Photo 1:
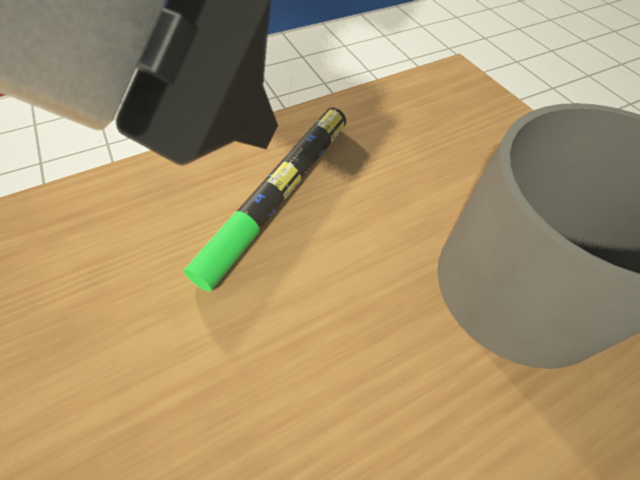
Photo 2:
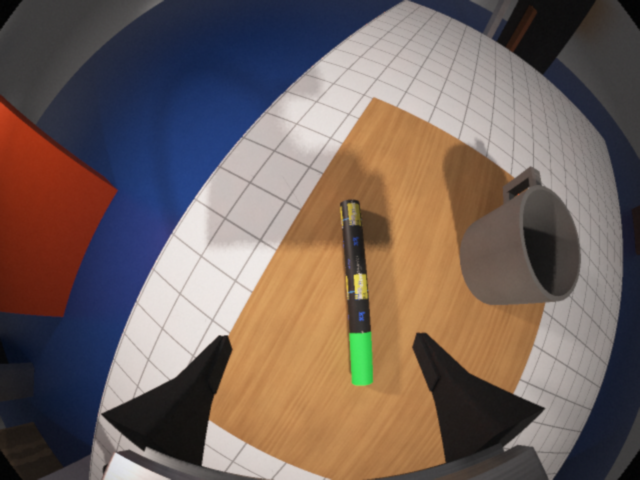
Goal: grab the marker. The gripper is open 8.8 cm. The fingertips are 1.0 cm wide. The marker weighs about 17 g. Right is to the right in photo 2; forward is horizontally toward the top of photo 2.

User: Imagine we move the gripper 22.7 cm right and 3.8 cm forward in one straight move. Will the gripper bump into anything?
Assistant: Yes
